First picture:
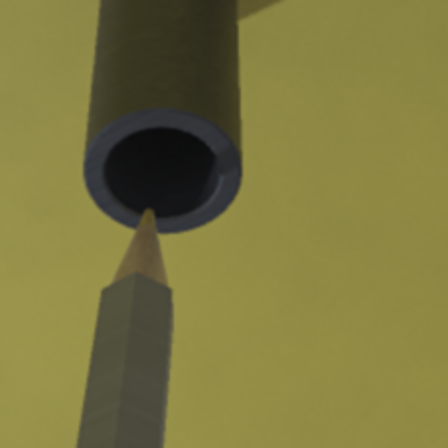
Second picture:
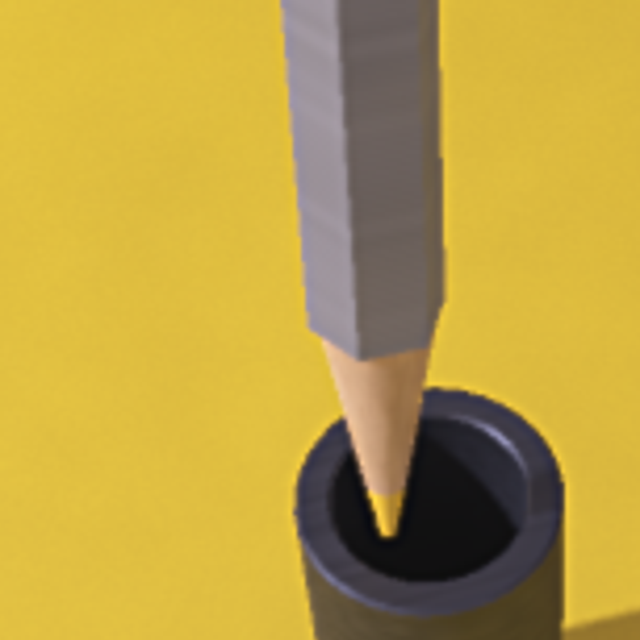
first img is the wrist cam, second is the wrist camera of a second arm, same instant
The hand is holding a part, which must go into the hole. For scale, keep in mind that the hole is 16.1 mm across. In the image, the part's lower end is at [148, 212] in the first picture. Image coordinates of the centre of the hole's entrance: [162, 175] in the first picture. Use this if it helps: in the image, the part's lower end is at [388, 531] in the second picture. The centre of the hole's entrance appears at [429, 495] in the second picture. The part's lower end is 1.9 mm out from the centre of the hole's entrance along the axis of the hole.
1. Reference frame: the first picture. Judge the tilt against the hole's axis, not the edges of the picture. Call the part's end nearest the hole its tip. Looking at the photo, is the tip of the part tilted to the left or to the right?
To the right.
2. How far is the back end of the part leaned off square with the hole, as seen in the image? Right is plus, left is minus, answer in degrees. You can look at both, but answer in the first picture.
-2°
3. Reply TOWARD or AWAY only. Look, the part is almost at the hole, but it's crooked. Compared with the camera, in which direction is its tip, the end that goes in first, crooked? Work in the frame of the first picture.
AWAY
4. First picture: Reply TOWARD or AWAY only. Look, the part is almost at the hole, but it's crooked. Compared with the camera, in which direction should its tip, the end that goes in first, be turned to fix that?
TOWARD
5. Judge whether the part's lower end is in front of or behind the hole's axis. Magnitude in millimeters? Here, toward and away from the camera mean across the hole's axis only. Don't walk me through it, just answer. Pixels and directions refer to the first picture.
5 mm behind
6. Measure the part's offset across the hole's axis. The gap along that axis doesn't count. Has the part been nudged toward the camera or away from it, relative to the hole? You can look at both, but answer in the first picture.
Away from it
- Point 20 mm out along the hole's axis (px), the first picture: [158, 269]
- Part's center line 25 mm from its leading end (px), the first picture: [137, 308]
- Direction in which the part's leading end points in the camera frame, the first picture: [0.12, -0.51, 0.86]
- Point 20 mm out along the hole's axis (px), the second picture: [418, 355]
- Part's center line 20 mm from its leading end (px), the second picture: [379, 356]
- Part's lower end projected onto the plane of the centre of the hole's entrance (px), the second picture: [389, 543]
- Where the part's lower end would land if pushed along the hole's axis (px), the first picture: [149, 204]
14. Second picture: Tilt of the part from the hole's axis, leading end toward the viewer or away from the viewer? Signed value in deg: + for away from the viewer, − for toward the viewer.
-10
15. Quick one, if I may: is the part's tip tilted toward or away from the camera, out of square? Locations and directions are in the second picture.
Toward
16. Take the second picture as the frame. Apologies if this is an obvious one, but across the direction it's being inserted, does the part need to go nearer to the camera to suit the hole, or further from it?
further
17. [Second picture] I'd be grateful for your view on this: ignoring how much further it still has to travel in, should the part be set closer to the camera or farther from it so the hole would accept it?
farther
